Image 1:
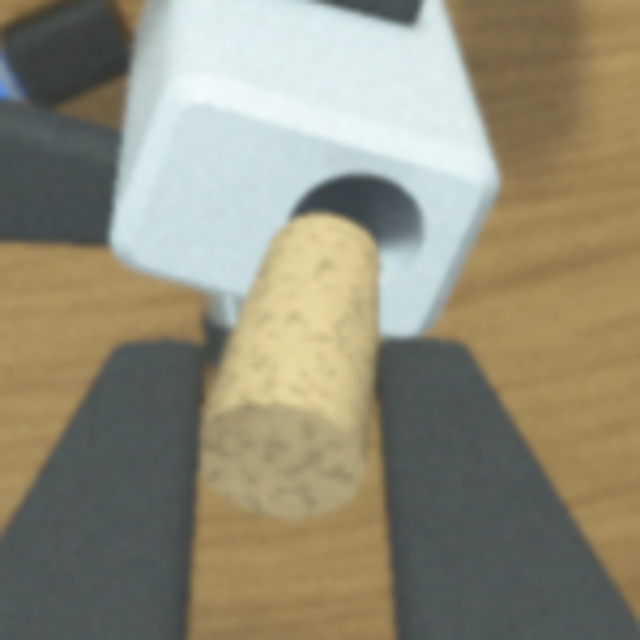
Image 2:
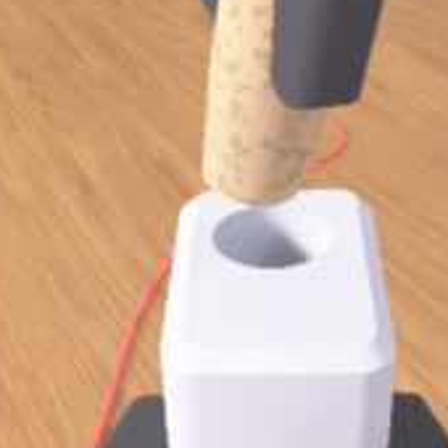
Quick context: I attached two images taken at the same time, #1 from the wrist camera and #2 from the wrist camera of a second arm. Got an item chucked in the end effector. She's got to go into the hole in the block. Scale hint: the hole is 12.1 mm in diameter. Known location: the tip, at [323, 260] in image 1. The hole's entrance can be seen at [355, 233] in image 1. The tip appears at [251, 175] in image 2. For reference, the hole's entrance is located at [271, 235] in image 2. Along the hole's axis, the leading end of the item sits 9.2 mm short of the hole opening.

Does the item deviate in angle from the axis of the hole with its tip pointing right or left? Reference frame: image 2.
left

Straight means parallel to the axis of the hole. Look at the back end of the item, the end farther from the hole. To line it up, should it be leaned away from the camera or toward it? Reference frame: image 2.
Away

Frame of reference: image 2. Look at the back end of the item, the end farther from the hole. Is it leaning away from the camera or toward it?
Toward it

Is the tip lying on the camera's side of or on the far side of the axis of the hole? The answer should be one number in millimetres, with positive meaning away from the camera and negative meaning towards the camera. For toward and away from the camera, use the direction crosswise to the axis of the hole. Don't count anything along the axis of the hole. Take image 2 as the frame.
-4.1

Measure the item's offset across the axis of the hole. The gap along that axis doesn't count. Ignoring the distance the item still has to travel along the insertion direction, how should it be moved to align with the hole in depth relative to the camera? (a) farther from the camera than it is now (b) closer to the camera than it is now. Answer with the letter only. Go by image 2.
a

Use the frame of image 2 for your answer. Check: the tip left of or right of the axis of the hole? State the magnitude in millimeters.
left, 1.8 mm

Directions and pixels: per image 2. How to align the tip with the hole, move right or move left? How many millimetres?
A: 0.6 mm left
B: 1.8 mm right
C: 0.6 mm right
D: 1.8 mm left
B

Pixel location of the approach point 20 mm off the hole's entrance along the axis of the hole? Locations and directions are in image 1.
[374, 365]

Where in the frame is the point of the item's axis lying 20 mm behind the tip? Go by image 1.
[285, 434]

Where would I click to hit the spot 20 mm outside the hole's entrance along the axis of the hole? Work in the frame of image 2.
[269, 51]

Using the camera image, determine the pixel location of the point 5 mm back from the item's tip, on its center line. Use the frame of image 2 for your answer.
[261, 131]

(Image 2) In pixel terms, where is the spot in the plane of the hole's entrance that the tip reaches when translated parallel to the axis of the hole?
[253, 258]

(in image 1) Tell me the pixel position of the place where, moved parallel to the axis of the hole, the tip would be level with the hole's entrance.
[317, 203]

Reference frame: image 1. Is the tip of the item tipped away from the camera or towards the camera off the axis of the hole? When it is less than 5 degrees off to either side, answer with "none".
towards

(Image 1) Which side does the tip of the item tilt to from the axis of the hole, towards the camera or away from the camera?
towards
